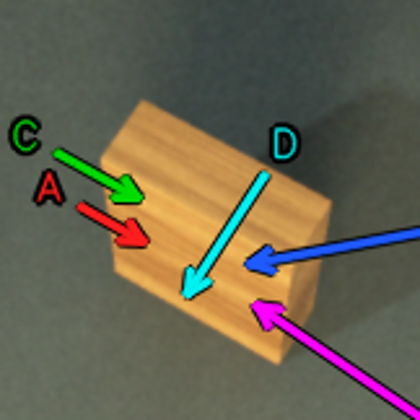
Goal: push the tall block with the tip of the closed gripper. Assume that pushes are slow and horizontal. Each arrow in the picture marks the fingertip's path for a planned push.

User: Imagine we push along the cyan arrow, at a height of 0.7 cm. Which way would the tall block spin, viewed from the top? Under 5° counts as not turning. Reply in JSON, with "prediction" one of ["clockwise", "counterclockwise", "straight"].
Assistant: {"prediction": "counterclockwise"}
